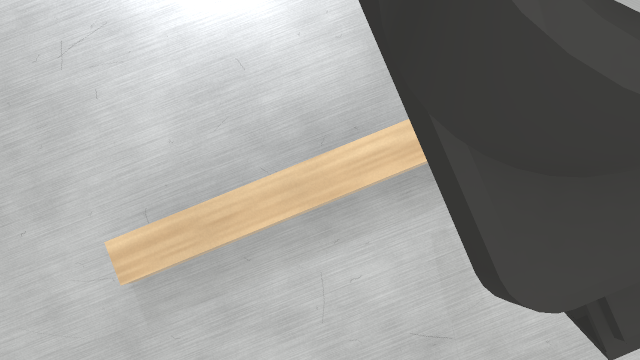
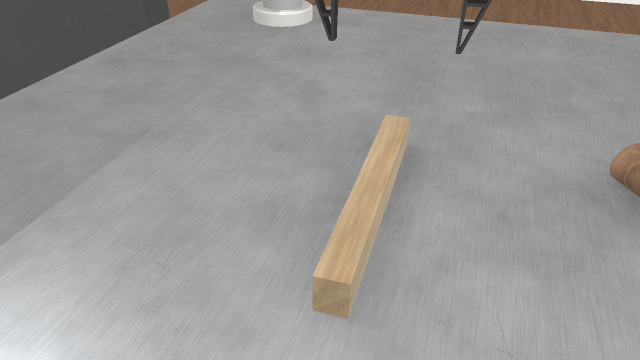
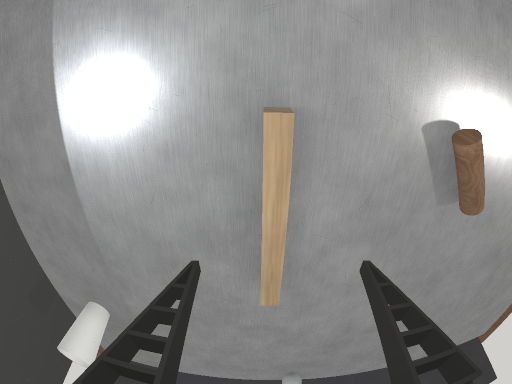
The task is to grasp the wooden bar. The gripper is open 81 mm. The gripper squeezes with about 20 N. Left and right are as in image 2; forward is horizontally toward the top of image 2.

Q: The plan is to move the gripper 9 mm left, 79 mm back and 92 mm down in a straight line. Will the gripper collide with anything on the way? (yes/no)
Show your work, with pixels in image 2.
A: Path of the gripper's tip: (393, 45) to (382, 228)
Height above the table: 106 mm to 13 mm
Nothing is in the way.
Answer: no
